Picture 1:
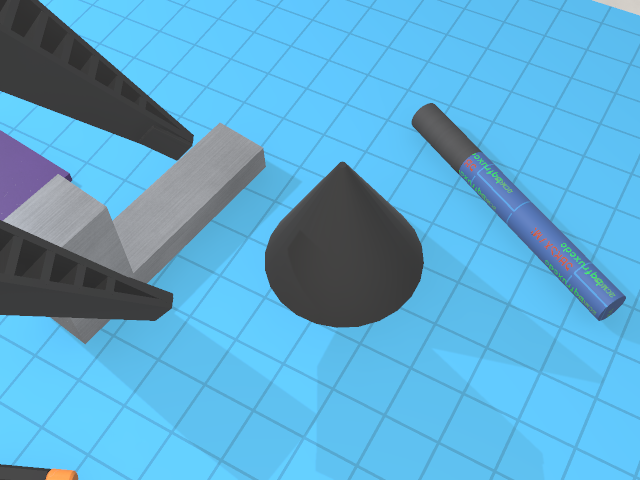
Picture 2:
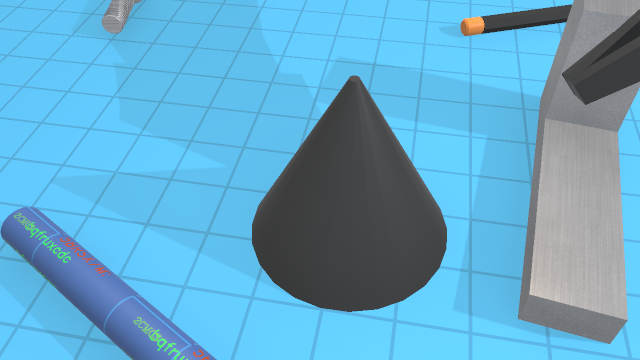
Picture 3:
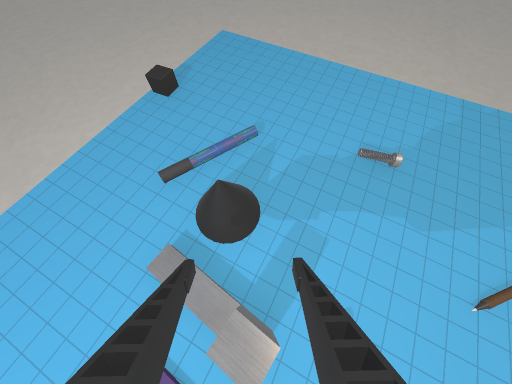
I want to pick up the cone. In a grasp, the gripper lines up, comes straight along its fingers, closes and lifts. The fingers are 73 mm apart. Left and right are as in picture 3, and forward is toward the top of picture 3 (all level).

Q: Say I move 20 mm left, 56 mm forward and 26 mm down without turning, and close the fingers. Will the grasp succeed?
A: No

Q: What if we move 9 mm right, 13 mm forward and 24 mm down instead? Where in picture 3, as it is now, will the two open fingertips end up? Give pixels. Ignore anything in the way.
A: (215, 253) and (297, 252)

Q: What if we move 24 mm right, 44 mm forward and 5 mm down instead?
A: (231, 212) and (314, 211)

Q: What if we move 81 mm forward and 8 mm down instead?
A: (209, 178) and (284, 177)

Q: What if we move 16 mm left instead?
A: (173, 266) and (271, 264)
